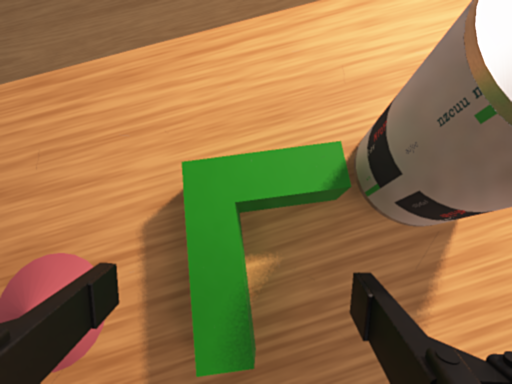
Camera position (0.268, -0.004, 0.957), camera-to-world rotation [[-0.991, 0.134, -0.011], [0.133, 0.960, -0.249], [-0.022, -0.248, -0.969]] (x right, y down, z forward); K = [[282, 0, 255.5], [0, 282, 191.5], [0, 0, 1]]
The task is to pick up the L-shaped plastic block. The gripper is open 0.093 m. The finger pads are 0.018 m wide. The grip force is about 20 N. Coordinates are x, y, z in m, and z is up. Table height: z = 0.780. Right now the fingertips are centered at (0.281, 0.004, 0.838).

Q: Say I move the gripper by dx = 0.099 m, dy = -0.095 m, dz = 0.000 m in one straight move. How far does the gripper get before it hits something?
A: All the way

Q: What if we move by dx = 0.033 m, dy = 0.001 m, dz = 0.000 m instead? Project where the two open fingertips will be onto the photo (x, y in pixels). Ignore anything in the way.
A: (37, 296) and (268, 305)

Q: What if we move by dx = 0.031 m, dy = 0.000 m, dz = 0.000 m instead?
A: (42, 293) and (273, 303)

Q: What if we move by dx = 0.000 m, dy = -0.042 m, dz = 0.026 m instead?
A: (80, 164) and (347, 172)

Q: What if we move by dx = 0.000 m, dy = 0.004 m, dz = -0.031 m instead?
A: (149, 287) and (333, 295)

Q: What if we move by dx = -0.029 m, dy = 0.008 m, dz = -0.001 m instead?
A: (191, 295) and (427, 304)

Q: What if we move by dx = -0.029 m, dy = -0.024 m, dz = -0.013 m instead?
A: (192, 219) and (392, 226)
